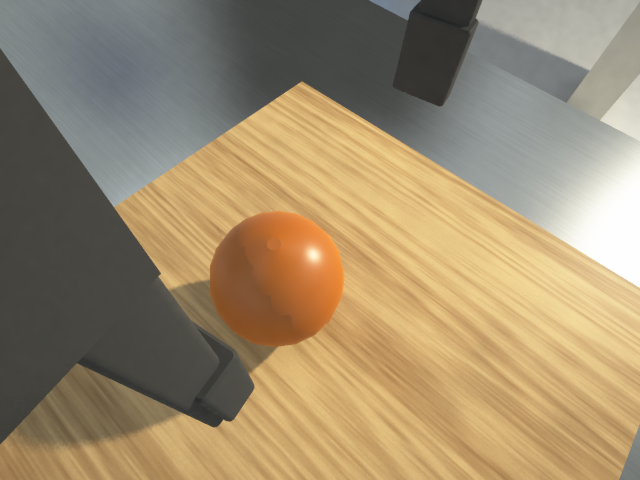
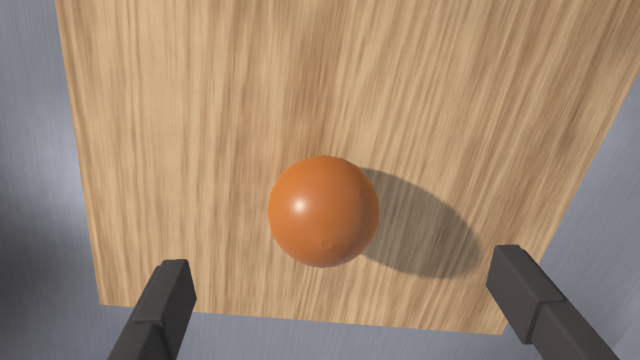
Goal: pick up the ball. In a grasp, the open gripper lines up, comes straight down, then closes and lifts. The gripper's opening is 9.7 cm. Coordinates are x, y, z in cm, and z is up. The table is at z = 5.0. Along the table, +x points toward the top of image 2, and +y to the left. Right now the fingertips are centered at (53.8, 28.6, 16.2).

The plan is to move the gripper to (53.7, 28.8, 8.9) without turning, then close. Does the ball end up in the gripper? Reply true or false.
false

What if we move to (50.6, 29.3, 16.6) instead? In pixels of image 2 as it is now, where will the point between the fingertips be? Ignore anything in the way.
(321, 352)

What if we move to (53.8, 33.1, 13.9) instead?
(216, 234)
